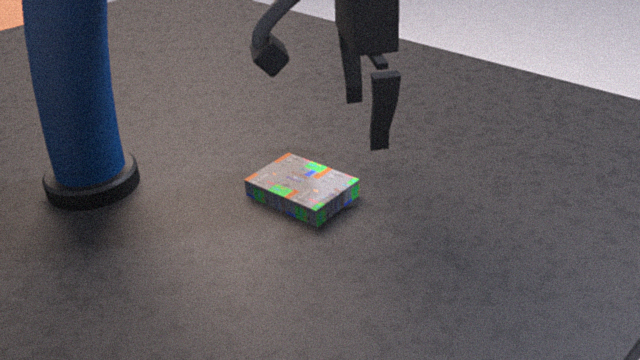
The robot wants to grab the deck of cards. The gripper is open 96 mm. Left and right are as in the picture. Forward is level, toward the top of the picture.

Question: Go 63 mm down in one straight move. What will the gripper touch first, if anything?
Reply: The table
